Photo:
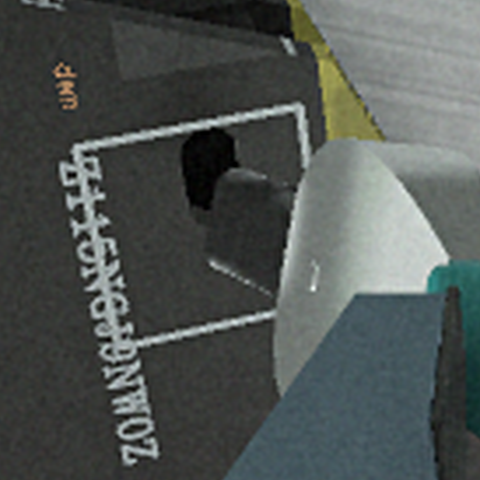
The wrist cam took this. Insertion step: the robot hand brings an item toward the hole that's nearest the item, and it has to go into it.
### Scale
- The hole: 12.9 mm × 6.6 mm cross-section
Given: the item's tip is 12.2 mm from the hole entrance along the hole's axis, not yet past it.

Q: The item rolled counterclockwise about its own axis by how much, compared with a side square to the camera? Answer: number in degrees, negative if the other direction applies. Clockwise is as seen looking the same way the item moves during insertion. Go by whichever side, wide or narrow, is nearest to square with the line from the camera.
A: +18
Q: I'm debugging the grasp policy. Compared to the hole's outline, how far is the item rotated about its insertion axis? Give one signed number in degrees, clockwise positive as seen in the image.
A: 24°
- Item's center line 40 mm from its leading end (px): (452, 317)
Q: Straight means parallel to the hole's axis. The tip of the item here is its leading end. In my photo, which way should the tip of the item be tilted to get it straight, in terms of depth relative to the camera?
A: Toward the camera
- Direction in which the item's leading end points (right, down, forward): [-0.67, -0.22, 0.71]
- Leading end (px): (229, 217)
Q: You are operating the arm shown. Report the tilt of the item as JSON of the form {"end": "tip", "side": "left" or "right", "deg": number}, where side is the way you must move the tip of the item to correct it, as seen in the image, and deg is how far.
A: {"end": "tip", "side": "right", "deg": 23}
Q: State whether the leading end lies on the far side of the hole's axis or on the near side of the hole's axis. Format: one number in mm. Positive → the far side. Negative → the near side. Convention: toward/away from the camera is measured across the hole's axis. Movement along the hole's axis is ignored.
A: -2
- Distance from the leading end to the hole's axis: 2 mm
